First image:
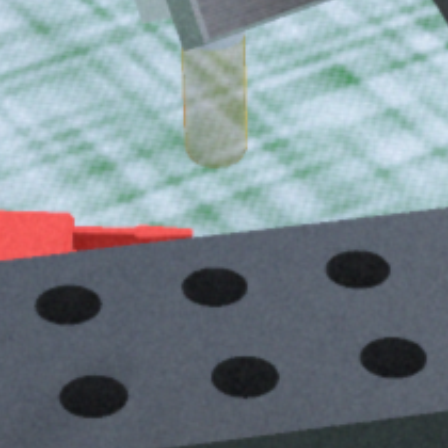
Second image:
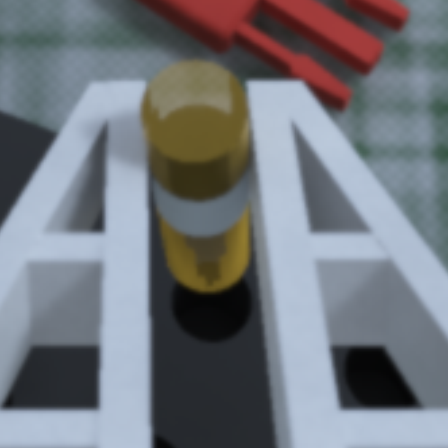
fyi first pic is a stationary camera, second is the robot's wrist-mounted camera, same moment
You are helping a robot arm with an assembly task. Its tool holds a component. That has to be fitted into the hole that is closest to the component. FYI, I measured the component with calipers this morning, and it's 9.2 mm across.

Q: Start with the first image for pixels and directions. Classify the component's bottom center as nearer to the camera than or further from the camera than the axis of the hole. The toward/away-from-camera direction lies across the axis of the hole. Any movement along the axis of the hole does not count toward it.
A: nearer
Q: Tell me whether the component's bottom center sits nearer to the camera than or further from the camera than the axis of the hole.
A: nearer
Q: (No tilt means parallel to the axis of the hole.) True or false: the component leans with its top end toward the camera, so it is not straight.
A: True
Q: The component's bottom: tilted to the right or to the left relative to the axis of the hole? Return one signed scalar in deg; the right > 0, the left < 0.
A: 2
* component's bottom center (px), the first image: [216, 150]
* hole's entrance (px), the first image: [214, 287]
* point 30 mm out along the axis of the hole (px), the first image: [215, 124]
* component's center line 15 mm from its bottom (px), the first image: [213, 69]
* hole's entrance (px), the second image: [211, 301]
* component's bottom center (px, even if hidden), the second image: [207, 251]
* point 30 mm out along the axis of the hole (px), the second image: [221, 221]
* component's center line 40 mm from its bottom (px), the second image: [195, 125]
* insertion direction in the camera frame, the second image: [0.02, 0.51, 0.86]
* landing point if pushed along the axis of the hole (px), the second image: [200, 321]
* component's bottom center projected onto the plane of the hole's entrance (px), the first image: [215, 298]
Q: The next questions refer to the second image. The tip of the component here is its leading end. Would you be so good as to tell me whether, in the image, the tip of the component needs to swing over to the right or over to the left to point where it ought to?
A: It needs to swing 3° over to the left.
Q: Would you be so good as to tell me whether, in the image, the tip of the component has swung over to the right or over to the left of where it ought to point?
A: It has swung 3° over to the right.
